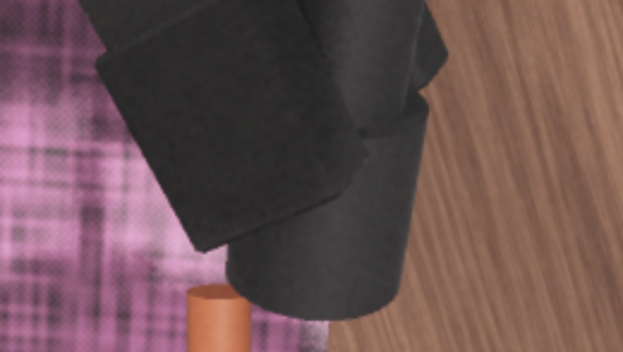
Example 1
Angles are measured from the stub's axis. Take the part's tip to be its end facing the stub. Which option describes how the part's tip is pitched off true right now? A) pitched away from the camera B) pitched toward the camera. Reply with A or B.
A
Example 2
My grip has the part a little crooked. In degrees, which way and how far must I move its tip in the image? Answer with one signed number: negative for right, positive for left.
-4°
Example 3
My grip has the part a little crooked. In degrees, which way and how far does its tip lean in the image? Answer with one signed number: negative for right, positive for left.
4°
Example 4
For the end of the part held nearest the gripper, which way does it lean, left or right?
right
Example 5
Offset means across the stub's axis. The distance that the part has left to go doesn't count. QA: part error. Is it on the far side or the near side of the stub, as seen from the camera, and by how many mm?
Near side, 3.8 mm
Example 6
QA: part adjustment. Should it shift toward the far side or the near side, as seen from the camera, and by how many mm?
Far side, 3.8 mm
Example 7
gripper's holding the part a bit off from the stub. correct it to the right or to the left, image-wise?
to the left
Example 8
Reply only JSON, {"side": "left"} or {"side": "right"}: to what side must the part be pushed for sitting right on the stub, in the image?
{"side": "left"}
